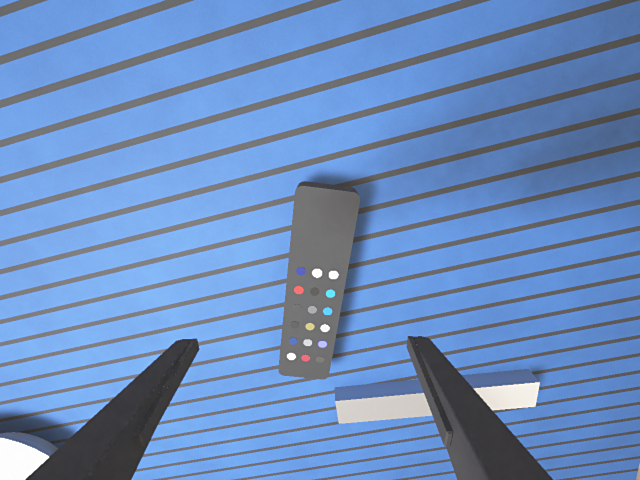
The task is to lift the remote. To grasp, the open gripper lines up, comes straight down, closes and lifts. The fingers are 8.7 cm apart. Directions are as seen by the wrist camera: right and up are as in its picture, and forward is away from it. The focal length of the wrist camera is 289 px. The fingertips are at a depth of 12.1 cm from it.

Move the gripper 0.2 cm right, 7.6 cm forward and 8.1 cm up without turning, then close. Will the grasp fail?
Yes

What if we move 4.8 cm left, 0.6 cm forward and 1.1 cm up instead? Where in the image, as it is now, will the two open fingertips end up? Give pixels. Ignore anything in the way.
(96, 314) and (293, 312)

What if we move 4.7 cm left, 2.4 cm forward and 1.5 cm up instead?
(124, 295) and (297, 293)

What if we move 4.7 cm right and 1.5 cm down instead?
(311, 378) and (520, 376)

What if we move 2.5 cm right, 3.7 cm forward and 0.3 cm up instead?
(272, 313) and (431, 311)

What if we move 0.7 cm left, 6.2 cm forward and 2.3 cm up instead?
(229, 272) and (366, 270)

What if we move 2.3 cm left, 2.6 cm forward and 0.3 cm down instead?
(175, 330) and (346, 328)

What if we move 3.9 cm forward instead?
(228, 318) and (385, 316)
